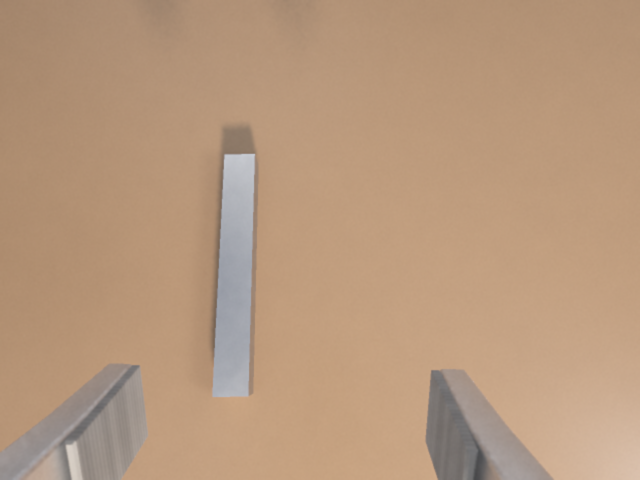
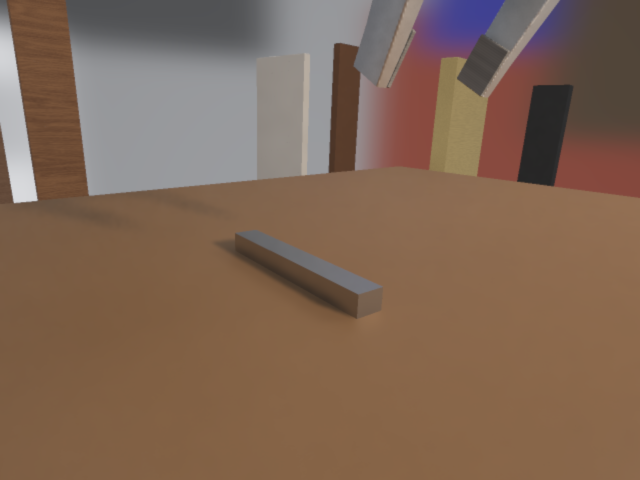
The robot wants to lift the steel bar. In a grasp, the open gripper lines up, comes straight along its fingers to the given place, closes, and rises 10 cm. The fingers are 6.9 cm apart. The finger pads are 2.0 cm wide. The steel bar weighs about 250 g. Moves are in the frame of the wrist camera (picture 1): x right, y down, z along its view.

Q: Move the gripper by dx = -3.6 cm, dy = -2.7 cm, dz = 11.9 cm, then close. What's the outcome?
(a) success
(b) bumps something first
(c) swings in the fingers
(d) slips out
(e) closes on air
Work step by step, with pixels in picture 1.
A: Open fingertips: [175, 262] and [301, 263]
Their height above the table: 1.1 cm
Way in: clear.
The fingers overlap it by 0.9 cm from their tips.
Width at the pads: 1.7 cm
Once gripped, the pads press on it head-on.
Weight: about 250 g
Center of mass: [238, 267]
The pads can hold that.
Answer: a
